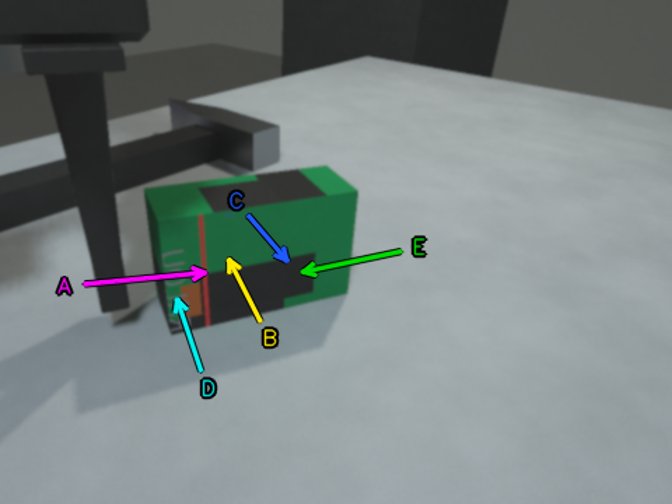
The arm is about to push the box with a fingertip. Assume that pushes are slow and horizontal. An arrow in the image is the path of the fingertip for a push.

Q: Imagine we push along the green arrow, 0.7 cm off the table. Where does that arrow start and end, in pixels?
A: From (400, 251) to (303, 271)

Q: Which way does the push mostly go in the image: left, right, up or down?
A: left

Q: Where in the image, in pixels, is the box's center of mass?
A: (253, 245)

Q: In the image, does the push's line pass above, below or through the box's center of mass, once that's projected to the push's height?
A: Through it

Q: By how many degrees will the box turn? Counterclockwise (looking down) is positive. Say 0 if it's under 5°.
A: 0
